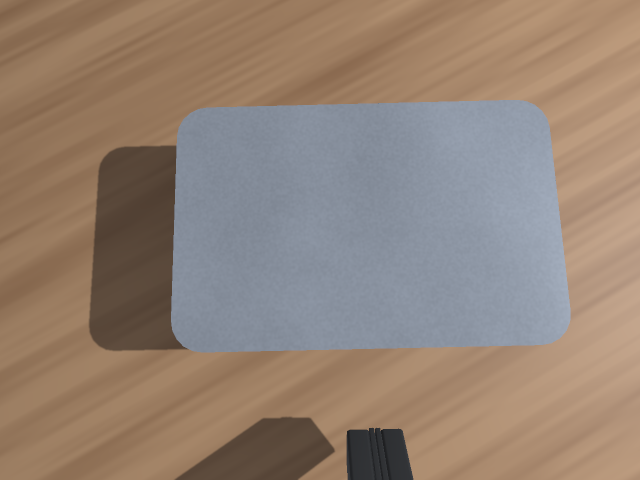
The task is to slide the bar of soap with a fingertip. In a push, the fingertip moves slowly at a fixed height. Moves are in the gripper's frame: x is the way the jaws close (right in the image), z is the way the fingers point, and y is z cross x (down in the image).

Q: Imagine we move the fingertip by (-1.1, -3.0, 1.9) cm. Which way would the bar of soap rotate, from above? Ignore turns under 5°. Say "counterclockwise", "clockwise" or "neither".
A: clockwise

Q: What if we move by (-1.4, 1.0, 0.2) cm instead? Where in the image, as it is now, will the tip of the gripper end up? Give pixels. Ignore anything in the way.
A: (307, 470)

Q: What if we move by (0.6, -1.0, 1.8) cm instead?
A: (389, 348)
